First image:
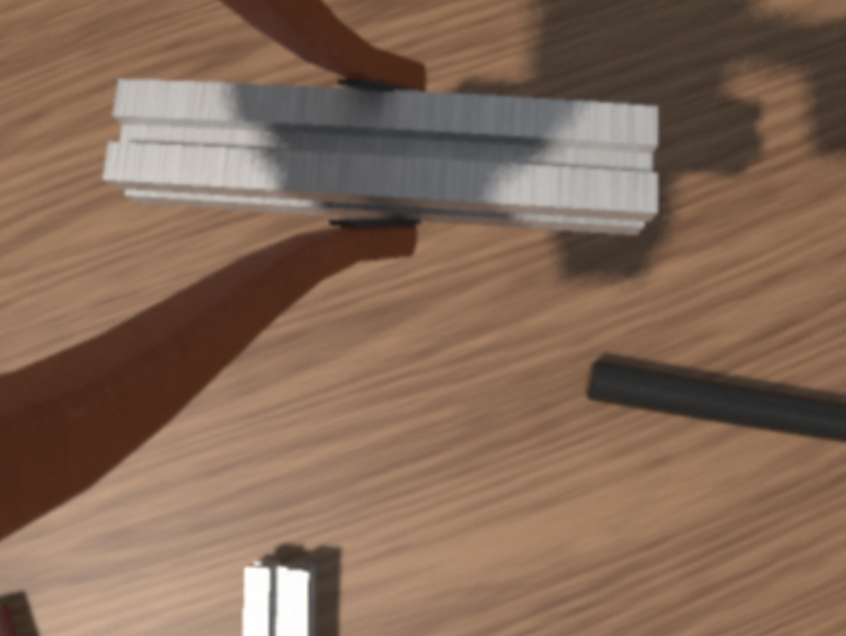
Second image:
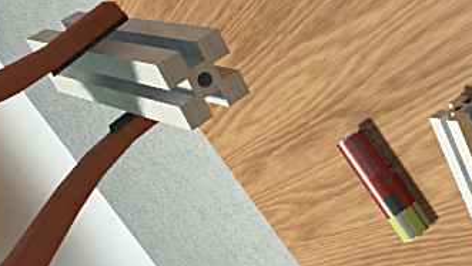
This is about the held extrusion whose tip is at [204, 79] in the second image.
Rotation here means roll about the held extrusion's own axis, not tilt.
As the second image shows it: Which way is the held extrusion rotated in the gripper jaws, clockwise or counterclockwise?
Clockwise
